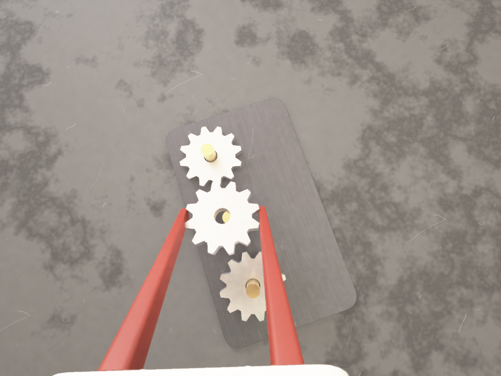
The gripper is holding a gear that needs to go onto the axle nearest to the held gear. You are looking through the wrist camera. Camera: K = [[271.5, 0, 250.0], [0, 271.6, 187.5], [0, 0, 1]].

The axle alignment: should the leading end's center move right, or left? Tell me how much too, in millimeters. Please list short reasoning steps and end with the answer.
Leading end at [223, 218], axle at [229, 217]
Gap along the axis ≈ 5.6 mm
Pushed straight on, it lands at [224, 219]
Its miss has a component of 4.8 px left
Scale that way ≈ 1.35 px/mm
Offset = 4.8 / 1.35 = 3.6 mm
Final answer: 3.6 mm right
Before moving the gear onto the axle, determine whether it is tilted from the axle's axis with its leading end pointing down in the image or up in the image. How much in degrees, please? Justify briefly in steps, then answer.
Leading end at [223, 218]
10 mm back along its center line: [221, 215]
If it were straight, that would be at [222, 218]
The difference has a component of 3.0 px up in the image
At about 1.46 px/mm, that's 3.0 / 1.46 = 2.1 mm
Its back end leans asin(2.1 / 10) = 12° that way, so its leading end points down in the image
Final answer: 12 deg down
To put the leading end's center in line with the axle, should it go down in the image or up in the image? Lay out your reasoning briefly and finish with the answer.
Leading end at [223, 218], axle at [229, 217]
Gap along the axis ≈ 5.6 mm
Pushed straight on, it lands at [224, 219]
Its miss has a component of 1.7 px down in the image
Scale that way ≈ 1.36 px/mm
Offset = 1.7 / 1.36 = 1.2 mm
Final answer: up
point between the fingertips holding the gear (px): [223, 211]
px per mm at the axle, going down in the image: 1.4
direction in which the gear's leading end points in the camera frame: [0.02, 0.36, 0.93]
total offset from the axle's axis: 3.8 mm
